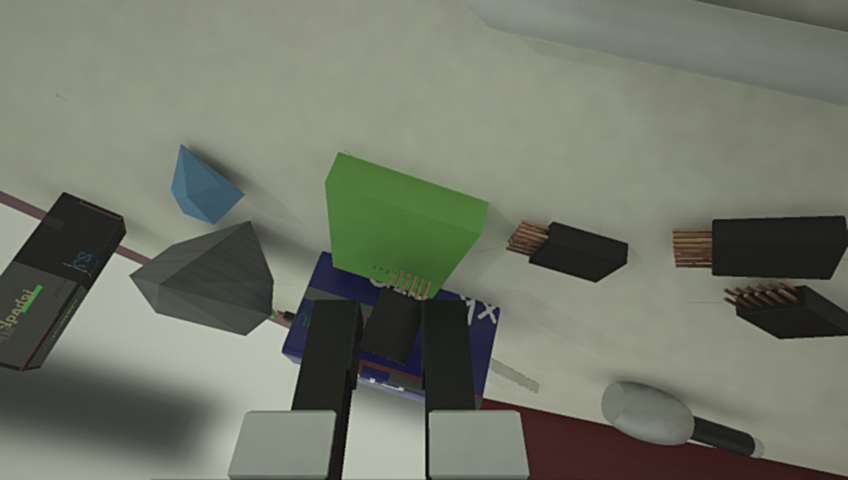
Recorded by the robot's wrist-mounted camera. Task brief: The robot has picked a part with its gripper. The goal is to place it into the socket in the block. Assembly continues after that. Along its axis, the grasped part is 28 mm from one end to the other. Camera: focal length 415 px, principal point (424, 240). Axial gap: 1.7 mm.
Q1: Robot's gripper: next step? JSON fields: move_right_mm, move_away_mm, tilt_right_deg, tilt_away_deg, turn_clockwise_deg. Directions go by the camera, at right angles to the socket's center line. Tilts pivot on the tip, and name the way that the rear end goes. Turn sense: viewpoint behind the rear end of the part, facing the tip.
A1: {"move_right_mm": -7.3, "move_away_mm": 9.1, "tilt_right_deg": 4, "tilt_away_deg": -6, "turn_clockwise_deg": -3}

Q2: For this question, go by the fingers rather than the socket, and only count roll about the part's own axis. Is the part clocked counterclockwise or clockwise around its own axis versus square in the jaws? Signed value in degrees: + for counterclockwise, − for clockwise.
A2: -11
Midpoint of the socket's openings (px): (391, 273)
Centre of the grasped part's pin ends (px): (412, 275)
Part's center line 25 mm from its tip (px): (385, 346)
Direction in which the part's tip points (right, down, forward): [0.34, -0.89, 0.31]
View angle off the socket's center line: 72 degrees
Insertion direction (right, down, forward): [0.27, -0.87, 0.41]
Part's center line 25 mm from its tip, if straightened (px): (390, 347)
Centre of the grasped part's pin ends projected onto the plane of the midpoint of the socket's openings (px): (413, 271)
